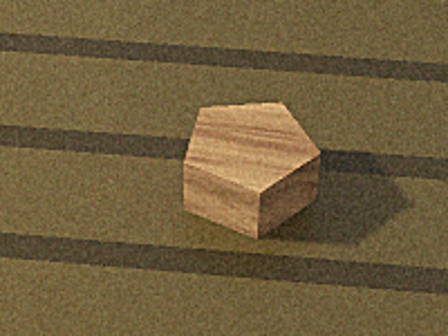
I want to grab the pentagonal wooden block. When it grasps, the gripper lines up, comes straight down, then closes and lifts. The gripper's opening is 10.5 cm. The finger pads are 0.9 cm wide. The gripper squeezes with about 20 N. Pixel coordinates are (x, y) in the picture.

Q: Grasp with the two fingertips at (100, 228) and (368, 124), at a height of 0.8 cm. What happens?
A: It's held firmly, and lifts cleanly.
